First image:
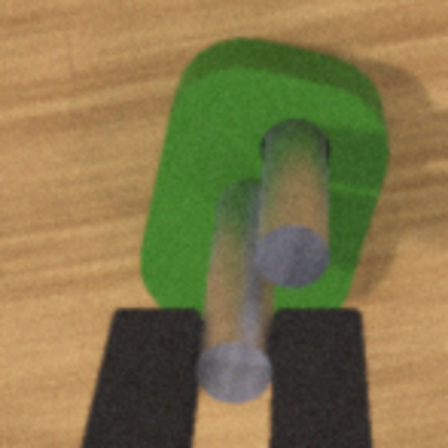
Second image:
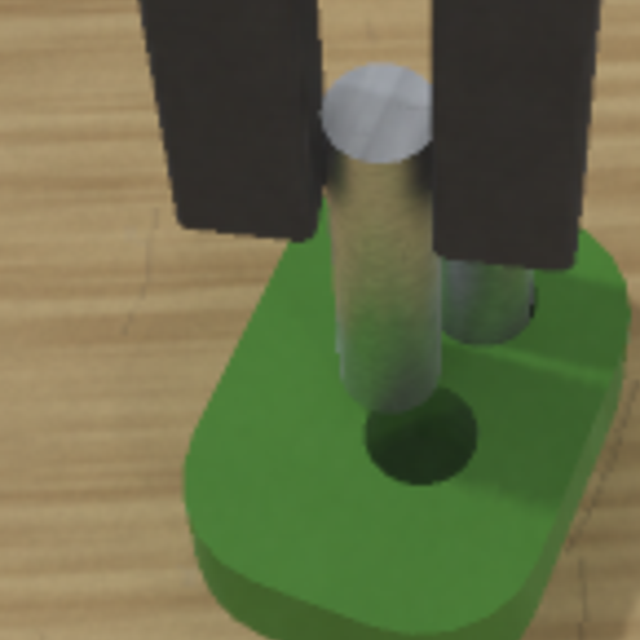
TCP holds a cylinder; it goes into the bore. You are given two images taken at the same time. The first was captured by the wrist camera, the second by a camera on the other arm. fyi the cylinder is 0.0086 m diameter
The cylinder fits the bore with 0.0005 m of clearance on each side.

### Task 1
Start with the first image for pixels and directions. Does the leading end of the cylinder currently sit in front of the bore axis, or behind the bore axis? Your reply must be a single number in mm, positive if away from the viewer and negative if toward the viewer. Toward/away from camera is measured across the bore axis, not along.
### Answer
-5
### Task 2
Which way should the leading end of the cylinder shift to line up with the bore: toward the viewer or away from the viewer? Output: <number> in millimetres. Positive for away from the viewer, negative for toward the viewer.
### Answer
5
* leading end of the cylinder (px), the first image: (247, 208)
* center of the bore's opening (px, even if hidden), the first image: (271, 237)
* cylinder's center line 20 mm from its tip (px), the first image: (241, 282)
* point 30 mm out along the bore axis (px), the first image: (264, 356)
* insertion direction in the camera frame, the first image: [0.01, -0.49, 0.87]
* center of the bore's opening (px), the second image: (421, 433)
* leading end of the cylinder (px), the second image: (390, 368)
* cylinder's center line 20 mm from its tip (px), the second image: (385, 249)
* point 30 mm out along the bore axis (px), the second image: (416, 250)
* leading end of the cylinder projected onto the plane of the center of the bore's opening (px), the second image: (390, 373)
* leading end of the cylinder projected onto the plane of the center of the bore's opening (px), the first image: (247, 204)
